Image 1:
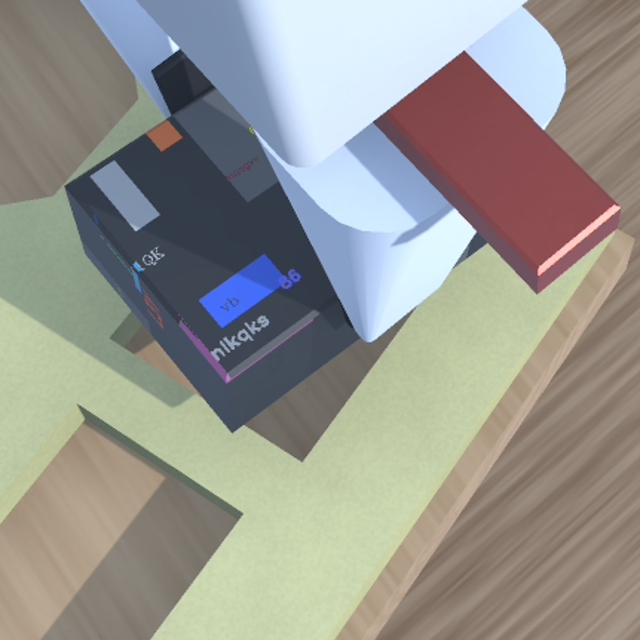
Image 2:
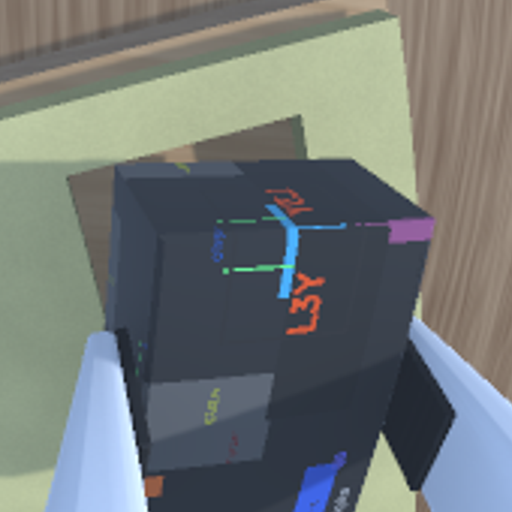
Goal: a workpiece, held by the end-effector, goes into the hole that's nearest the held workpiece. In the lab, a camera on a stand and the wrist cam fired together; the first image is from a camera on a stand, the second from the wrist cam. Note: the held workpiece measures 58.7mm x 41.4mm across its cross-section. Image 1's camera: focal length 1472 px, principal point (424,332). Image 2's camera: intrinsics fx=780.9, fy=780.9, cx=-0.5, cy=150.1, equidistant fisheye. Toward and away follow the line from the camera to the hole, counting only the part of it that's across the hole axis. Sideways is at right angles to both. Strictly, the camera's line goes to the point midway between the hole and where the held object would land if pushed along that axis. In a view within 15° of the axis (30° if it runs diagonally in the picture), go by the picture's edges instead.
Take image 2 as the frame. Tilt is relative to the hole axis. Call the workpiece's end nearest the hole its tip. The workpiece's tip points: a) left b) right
a
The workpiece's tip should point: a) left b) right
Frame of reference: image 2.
b
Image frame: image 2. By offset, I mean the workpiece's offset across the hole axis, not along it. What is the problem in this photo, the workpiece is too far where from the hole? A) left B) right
A
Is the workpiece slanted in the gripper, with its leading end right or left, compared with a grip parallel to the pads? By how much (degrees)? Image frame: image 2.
Left, 3.7 deg
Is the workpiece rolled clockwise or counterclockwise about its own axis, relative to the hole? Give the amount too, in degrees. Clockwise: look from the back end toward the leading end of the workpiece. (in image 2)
Clockwise, 16.3 deg
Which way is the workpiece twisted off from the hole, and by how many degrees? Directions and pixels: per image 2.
Clockwise, 16.3°
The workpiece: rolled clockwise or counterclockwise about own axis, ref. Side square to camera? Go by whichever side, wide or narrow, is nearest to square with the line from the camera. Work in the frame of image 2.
Clockwise
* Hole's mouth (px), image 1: (302,272)
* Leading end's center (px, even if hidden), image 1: (293,247)
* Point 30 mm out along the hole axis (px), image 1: (289,190)
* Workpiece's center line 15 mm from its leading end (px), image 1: (294,210)
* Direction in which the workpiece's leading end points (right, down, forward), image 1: [-0.09, 0.36, 0.93]
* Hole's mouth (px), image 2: (214,291)
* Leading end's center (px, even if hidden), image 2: (218,317)
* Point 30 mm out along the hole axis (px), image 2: (254,388)
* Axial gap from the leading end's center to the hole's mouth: 8.6 mm
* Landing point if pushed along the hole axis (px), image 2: (208,293)
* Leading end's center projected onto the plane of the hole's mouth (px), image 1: (297,269)
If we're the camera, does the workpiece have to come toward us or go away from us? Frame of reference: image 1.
toward us
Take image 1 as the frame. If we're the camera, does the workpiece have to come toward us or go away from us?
toward us
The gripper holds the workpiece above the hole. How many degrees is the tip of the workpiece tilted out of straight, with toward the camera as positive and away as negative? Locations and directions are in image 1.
-3.9°
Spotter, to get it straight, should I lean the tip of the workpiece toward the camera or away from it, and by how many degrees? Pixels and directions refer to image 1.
Toward the camera, 3.9°
